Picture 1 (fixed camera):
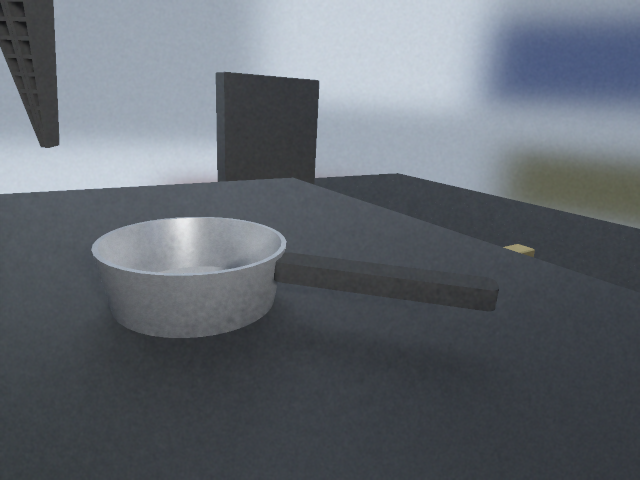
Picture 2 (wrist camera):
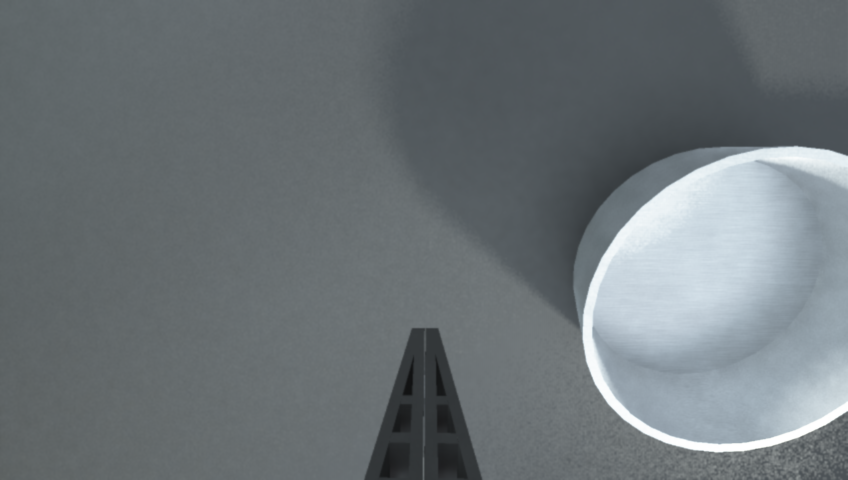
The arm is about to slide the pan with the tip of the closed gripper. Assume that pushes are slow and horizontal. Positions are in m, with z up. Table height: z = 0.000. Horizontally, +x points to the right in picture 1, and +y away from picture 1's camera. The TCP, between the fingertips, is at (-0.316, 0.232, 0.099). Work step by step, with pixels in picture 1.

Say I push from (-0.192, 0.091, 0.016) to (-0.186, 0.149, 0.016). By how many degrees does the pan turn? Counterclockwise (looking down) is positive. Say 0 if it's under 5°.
Center of mass: (211, 279)
Path: (151, 351) to (195, 302)
Looking along the push, its line passes 0.002 m right of the center of mass.
That leaves almost no lever to turn it.
Answer: 0
